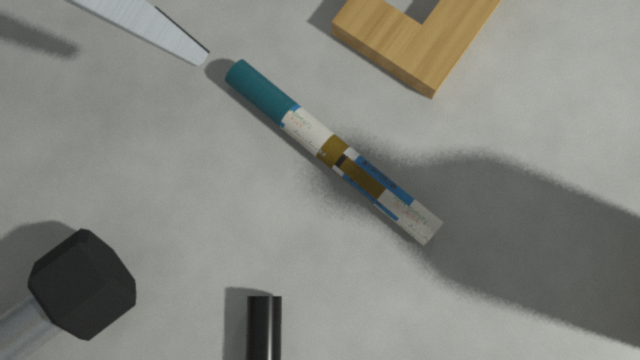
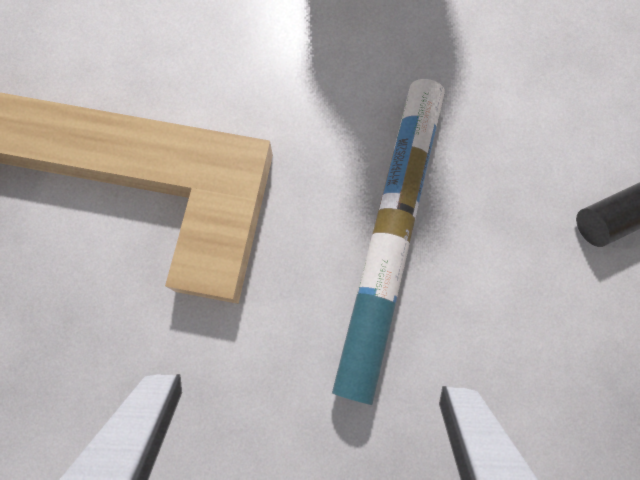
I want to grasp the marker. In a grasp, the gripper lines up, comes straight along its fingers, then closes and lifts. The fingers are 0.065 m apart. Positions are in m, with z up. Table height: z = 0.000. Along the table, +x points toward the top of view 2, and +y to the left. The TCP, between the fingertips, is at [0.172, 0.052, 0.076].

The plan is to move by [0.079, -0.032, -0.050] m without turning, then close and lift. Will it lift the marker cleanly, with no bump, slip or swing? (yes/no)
no
